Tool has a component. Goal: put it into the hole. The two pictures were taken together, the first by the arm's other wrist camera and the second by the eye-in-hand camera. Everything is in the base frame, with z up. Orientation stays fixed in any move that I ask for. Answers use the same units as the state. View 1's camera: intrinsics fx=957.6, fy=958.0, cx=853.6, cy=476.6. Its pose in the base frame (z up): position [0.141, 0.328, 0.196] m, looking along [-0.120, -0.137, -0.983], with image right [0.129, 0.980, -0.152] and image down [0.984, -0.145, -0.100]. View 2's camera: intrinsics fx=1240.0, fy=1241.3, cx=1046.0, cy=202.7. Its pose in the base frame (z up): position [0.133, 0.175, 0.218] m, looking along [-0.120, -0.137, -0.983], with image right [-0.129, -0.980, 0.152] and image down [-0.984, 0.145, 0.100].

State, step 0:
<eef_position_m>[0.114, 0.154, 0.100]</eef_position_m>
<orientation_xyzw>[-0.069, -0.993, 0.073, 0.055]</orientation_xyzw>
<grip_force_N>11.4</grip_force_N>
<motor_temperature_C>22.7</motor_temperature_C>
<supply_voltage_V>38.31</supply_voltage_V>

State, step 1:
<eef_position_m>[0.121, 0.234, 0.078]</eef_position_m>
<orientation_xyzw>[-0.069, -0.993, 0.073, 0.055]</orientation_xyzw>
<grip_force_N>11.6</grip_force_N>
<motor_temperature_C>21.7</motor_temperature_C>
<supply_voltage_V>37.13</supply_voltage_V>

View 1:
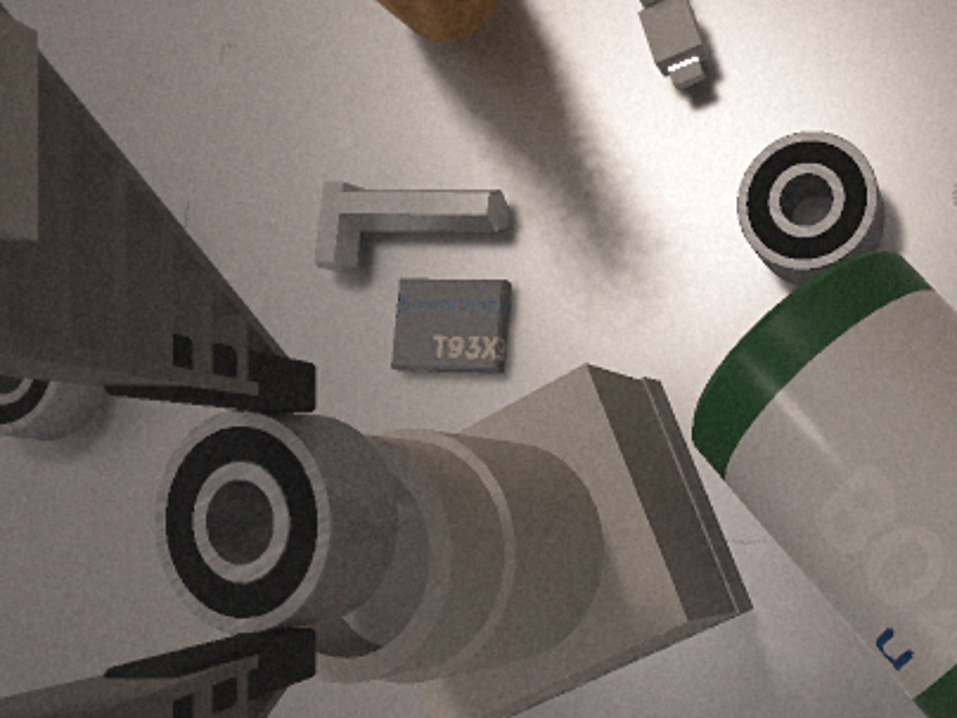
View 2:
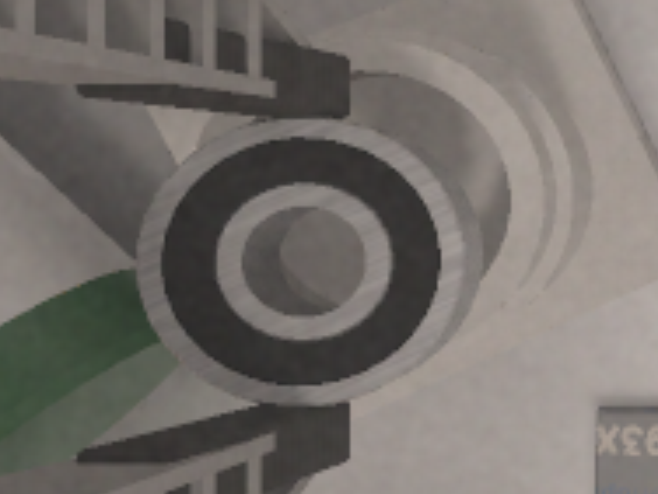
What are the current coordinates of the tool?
[0.121, 0.234, 0.078]

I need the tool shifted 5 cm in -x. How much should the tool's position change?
[-0.050, 0.000, 0.000]

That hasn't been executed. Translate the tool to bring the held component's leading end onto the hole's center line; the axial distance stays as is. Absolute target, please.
[0.126, 0.232, 0.078]

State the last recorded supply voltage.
37.13 V
